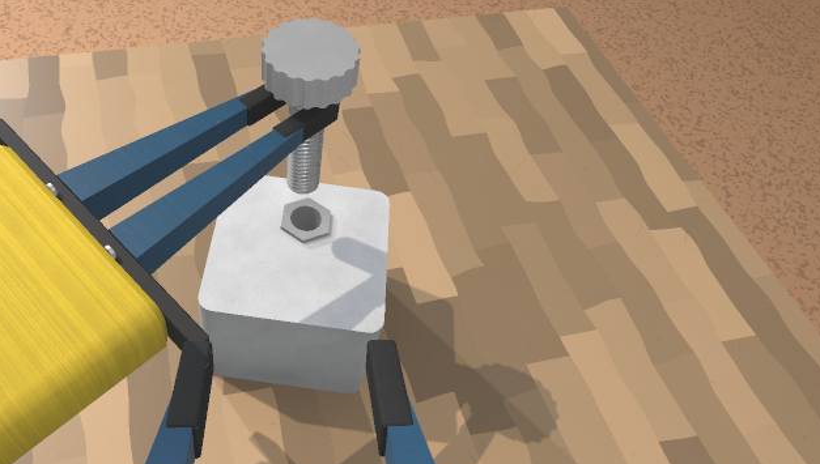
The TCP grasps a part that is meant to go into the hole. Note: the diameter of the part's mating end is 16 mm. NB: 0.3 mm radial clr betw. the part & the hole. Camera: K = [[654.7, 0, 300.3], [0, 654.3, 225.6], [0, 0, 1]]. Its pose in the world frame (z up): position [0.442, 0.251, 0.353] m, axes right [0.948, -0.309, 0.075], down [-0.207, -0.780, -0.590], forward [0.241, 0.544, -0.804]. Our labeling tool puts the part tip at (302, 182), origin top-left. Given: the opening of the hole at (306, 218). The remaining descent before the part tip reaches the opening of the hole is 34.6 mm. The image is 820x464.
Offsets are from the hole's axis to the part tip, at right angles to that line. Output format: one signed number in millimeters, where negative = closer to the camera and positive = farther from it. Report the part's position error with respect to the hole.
-5.1

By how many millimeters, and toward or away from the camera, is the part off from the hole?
5.1 mm toward the camera.

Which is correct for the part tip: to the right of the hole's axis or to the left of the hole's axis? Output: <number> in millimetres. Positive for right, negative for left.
-3.9

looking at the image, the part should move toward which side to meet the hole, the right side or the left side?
the right side

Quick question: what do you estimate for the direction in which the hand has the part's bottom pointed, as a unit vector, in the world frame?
[0.03, -0.03, -1.00]

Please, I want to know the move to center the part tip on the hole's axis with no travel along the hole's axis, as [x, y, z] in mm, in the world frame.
[5.6, 3.1, 0.0]

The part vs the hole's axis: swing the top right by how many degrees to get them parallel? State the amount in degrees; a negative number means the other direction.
2

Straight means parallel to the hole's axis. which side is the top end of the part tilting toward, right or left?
left
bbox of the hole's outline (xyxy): [290, 206, 321, 231]
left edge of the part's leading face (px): (288, 181)
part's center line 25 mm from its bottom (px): (305, 146)
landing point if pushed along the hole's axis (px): (297, 225)
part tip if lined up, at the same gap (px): (311, 175)
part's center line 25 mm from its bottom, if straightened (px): (307, 146)
